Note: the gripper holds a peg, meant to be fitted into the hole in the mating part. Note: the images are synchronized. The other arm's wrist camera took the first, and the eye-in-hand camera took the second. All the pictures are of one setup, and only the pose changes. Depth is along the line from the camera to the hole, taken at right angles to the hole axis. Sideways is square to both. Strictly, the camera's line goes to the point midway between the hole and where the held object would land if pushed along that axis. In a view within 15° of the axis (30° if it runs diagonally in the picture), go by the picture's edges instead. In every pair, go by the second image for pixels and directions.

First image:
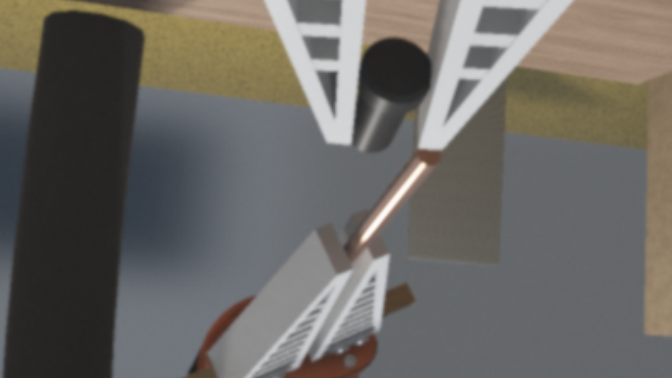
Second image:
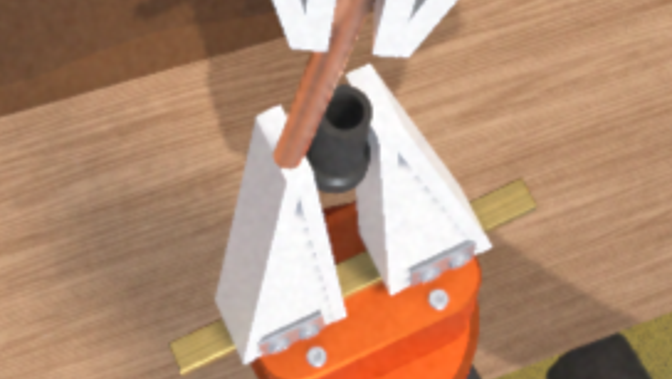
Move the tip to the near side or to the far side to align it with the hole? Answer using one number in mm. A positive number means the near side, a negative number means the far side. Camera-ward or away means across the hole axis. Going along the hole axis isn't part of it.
-9.3
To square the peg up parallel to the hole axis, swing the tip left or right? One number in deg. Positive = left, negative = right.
-6
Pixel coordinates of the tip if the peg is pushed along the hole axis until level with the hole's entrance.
(288, 156)

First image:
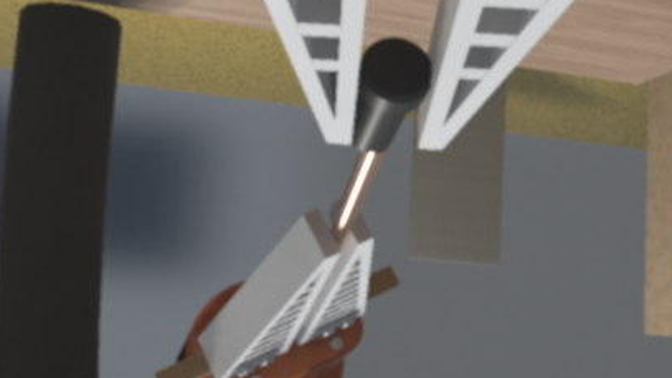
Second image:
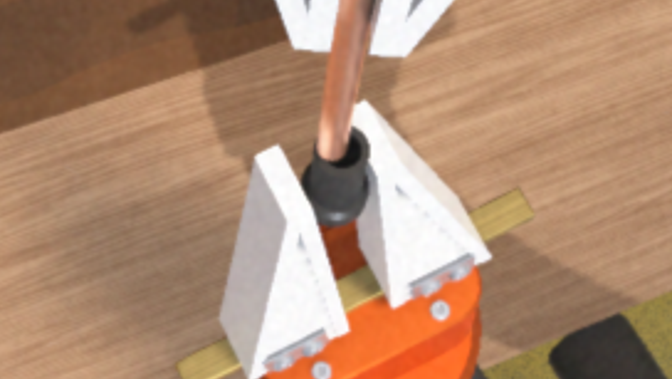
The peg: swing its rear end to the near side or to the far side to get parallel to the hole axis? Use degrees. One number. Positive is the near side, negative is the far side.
-2
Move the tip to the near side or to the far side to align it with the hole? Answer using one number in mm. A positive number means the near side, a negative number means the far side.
-1.4
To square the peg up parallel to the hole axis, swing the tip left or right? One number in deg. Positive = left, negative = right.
1
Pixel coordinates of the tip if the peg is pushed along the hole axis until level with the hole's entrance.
(329, 155)

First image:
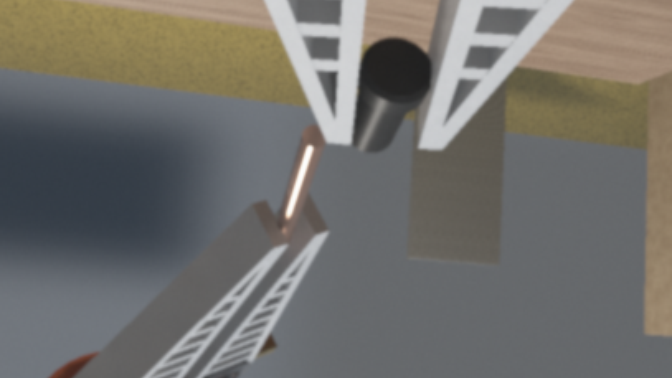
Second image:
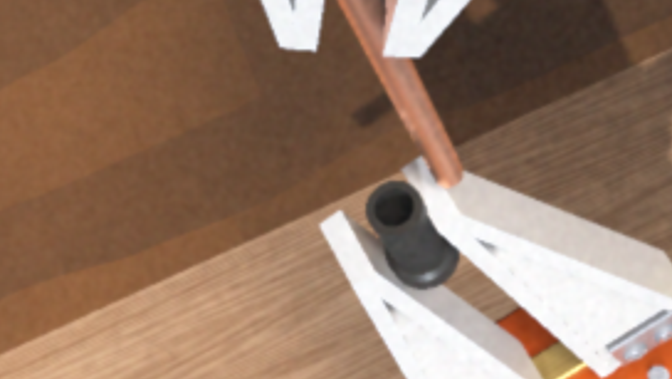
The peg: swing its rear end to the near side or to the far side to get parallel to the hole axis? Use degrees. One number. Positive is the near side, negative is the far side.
0
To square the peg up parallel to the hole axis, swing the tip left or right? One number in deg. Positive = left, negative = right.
0
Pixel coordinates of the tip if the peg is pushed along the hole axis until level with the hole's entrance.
(452, 180)

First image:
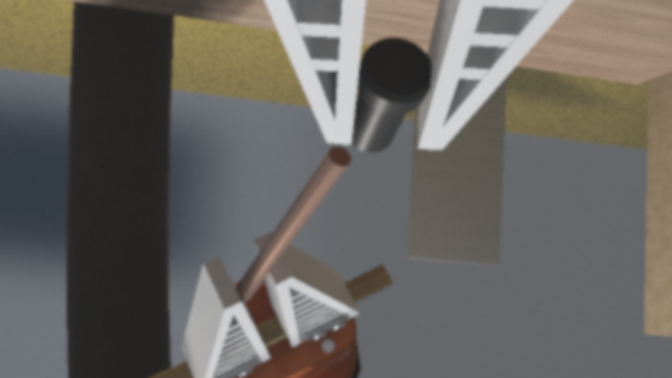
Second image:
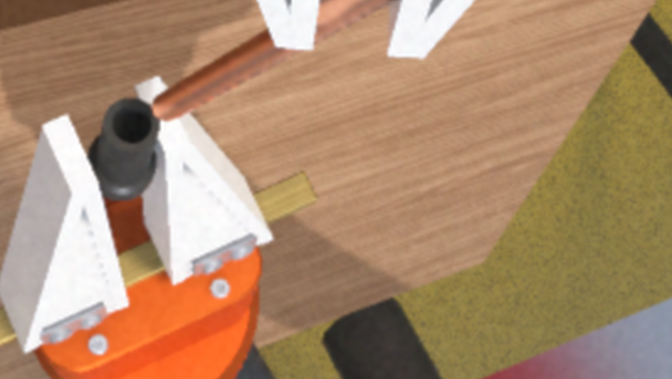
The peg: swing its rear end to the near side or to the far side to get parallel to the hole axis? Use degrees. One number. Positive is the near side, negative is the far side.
-1
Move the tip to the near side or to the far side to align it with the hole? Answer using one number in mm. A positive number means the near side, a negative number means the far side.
1.2
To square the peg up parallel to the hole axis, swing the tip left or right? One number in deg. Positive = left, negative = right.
-18
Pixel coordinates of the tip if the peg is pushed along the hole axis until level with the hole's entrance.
(160, 126)
